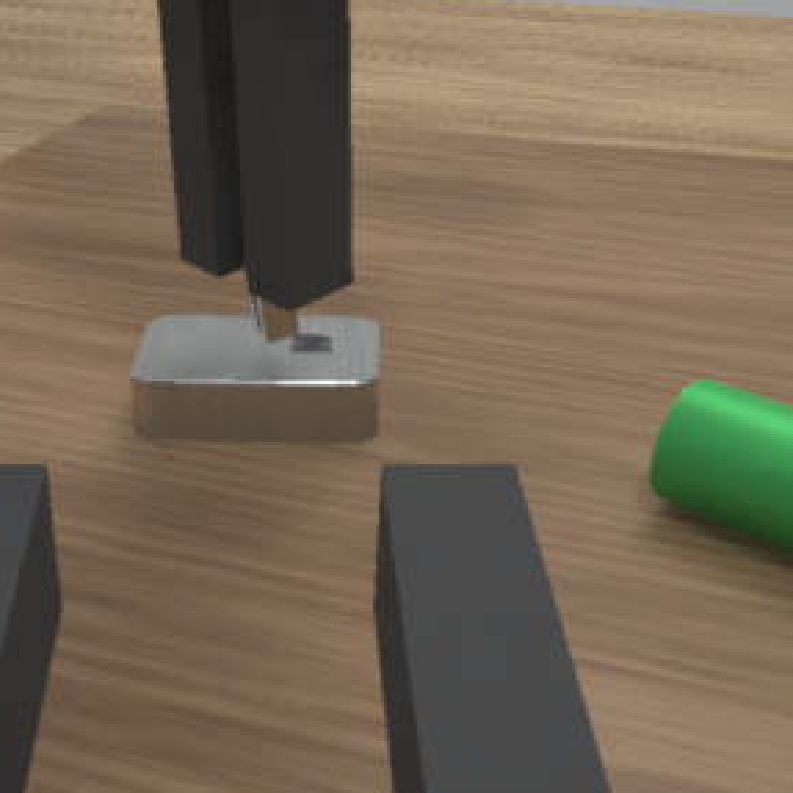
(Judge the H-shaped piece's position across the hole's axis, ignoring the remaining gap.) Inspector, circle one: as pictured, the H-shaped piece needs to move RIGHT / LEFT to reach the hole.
Right

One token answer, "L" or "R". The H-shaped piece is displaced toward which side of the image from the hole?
L

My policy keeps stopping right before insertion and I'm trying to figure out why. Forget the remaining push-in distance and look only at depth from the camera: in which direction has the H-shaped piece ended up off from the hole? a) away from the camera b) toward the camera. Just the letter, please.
b
